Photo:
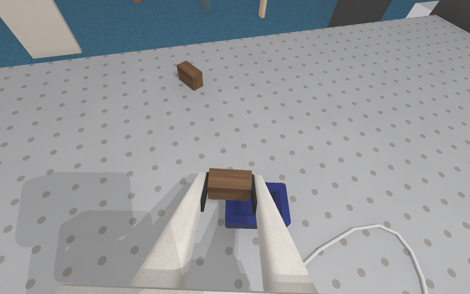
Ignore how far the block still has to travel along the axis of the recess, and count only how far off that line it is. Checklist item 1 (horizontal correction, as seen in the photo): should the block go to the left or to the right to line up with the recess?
Right
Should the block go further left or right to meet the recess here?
right
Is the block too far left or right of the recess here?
left
